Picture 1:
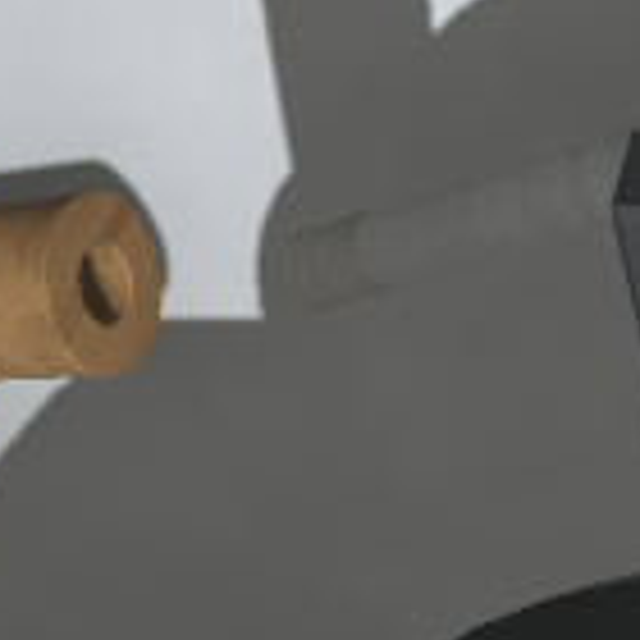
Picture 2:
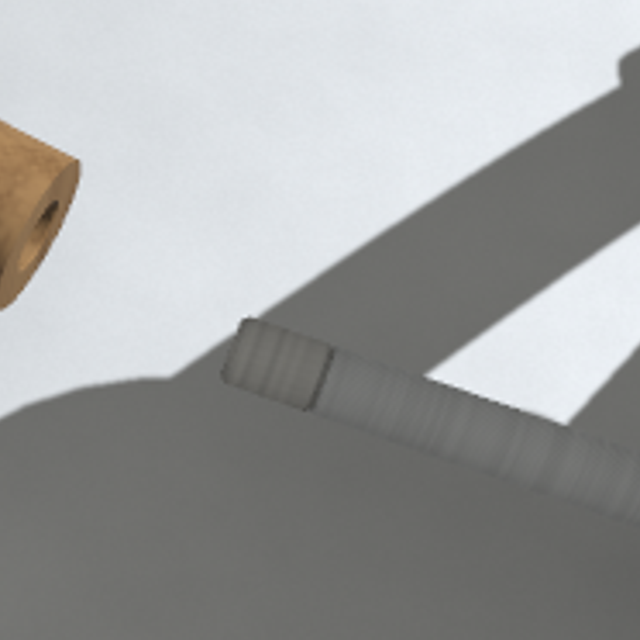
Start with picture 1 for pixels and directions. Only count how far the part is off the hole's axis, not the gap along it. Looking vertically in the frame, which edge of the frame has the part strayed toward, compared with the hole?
The bottom edge
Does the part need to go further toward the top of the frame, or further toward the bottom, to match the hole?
Further toward the top
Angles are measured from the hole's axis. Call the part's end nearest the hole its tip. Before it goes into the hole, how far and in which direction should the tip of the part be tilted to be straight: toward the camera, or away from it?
7° toward the camera
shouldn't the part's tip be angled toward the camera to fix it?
yes
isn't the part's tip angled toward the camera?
no
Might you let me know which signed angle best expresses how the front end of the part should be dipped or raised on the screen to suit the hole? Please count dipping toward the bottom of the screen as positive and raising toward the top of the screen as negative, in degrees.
-8°
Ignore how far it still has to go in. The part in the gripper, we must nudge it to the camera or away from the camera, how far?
To the camera, 1.1 mm.
